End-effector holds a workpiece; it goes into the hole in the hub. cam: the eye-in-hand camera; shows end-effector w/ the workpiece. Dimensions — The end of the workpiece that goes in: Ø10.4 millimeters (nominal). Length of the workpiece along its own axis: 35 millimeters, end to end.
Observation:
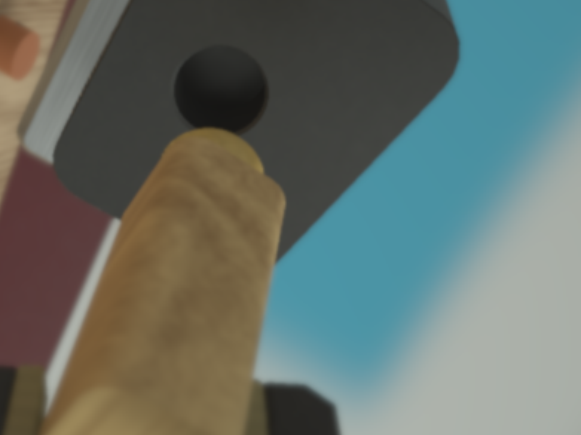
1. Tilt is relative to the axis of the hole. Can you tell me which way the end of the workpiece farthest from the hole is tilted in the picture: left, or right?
Left
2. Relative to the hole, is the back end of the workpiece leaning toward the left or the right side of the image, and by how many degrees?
Toward the left side, 3 degrees
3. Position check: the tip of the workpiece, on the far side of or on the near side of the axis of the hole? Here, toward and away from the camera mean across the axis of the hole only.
near side
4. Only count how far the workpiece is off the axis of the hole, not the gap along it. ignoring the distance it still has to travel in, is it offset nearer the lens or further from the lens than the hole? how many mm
nearer the lens, 1.2 mm
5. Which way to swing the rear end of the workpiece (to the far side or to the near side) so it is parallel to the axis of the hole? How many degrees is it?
near side, 1 degree
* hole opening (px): (218, 94)
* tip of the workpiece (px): (211, 174)
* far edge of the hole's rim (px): (210, 135)
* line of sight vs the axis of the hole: 27 degrees
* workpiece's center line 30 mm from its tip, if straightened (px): (167, 409)
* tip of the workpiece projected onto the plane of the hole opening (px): (228, 85)
